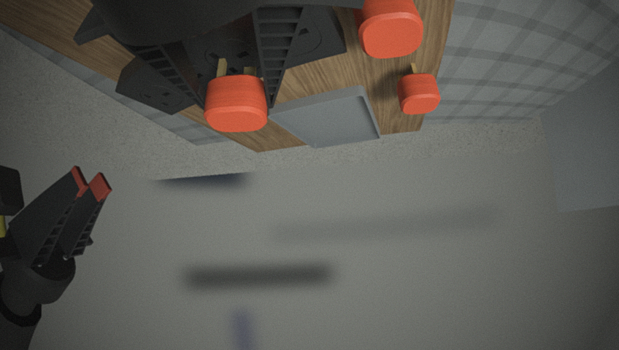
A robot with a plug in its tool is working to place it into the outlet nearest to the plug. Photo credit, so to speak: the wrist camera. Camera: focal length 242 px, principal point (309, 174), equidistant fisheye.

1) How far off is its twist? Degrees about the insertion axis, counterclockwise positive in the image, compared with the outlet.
-27

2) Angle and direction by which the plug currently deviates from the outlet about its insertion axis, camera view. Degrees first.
27° clockwise
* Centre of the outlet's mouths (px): (233, 58)
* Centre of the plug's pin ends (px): (239, 68)
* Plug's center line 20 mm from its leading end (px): (237, 92)
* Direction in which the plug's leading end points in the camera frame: [-0.04, -0.98, 0.17]

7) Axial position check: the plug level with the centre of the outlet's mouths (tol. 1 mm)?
No
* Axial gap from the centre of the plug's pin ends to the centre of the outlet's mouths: 0.0078 m
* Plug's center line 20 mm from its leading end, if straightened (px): (237, 92)
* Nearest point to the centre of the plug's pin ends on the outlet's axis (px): (232, 67)
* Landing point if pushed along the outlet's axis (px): (240, 60)
